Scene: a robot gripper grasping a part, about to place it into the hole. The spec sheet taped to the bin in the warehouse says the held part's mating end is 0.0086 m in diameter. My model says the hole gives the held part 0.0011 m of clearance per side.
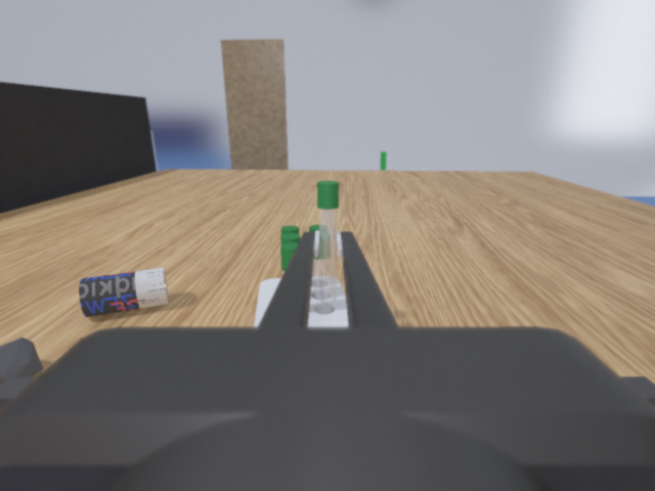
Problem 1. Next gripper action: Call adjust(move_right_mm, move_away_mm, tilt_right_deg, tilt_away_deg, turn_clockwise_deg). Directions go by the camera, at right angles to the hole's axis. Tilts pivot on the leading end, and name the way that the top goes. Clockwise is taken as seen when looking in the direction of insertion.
adjust(-1.9, -2.1, 0, 0, 0)
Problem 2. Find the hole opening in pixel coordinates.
[324, 309]
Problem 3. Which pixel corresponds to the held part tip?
[328, 303]
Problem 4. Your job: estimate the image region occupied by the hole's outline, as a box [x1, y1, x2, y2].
[314, 304, 334, 314]
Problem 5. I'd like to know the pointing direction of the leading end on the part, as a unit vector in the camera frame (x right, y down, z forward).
[0.00, 0.95, 0.32]
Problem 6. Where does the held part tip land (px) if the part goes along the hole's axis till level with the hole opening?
[328, 307]
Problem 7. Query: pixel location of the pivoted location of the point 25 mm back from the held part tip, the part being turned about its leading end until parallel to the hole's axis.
[328, 259]
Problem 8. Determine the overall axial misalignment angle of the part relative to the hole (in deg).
0
